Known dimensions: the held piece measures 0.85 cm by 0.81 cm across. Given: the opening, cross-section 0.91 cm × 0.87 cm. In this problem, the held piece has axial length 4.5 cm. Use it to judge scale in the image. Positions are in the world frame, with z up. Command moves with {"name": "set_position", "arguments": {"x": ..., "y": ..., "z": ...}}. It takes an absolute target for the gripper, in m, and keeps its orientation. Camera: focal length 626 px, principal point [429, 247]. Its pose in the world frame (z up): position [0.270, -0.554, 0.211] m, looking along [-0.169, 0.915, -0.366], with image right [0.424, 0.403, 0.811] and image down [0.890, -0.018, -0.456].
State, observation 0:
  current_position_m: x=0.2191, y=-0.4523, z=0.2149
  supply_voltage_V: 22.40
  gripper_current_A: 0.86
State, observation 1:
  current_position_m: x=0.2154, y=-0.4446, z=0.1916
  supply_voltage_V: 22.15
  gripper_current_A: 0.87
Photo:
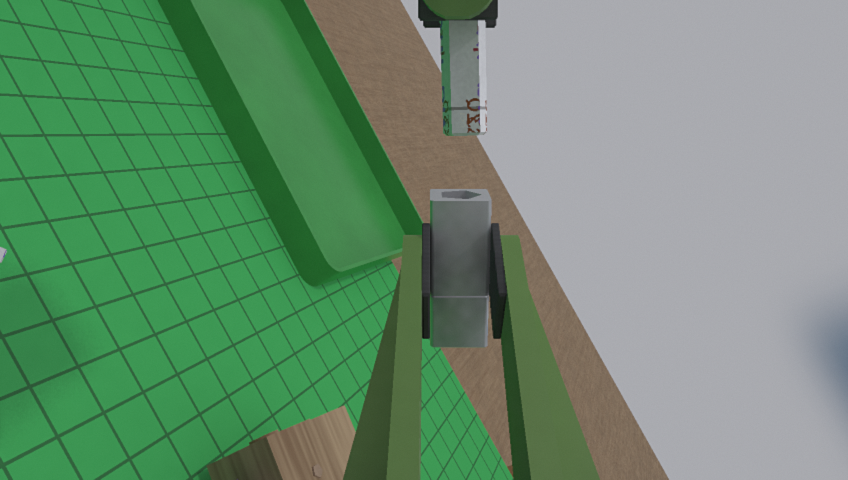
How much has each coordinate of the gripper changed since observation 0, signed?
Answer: x=-0.0037, y=0.0077, z=-0.0233
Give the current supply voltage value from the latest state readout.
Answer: 22.15 V
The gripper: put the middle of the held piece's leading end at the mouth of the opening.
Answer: {"name": "set_position", "arguments": {"x": 0.2216, "y": -0.4311, "z": 0.1812}}
